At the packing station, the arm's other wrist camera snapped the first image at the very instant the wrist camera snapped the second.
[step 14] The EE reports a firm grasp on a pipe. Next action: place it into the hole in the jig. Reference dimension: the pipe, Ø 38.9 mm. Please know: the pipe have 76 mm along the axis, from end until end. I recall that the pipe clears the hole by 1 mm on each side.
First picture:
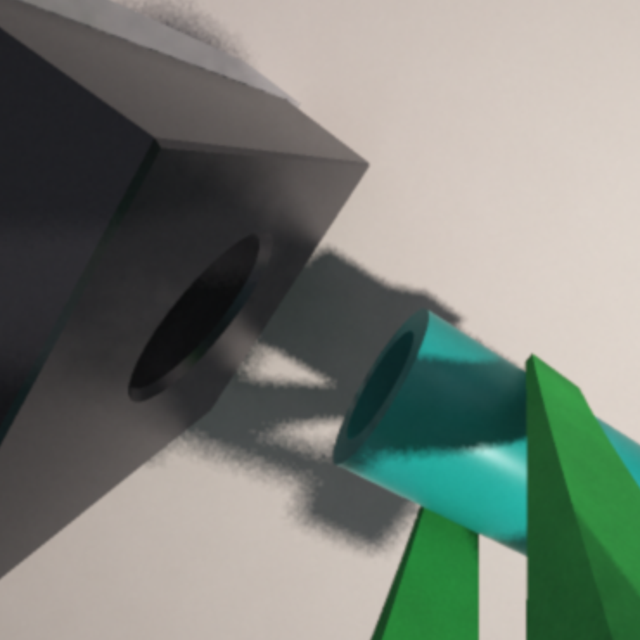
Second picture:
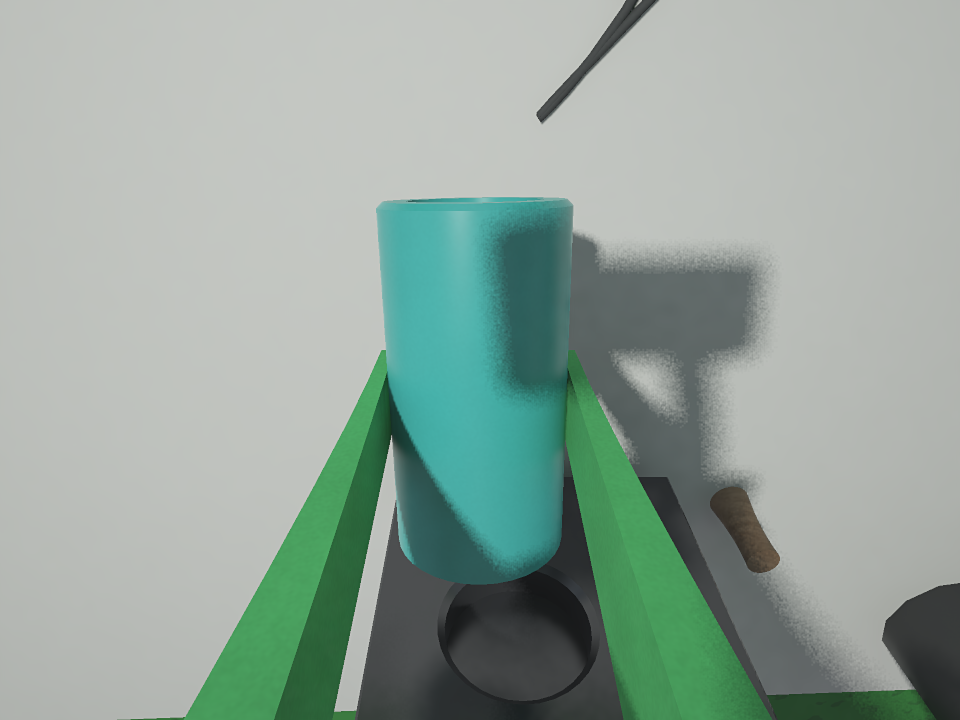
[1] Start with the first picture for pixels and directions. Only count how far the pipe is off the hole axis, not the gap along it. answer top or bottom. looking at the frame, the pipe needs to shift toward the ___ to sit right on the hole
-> bottom
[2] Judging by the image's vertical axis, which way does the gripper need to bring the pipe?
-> Down
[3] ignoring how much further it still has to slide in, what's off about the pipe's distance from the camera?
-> it's too close
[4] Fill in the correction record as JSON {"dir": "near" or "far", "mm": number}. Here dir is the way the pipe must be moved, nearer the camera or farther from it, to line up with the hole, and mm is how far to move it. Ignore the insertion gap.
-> {"dir": "far", "mm": 7}
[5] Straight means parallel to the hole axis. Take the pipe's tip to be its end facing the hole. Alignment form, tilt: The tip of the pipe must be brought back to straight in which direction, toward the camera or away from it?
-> The tip must be brought back 9° away from the camera.
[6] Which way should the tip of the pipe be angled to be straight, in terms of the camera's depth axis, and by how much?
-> Away from the camera, 9°
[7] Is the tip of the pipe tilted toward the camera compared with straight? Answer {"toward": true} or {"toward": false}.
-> {"toward": true}
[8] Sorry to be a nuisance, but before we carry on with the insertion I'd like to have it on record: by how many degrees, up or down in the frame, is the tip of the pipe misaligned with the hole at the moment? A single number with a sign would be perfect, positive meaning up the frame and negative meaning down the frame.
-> -5°
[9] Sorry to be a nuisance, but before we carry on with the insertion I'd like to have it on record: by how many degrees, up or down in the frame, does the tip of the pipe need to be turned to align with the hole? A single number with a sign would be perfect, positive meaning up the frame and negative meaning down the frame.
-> +5°
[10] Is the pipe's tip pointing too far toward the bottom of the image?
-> Yes
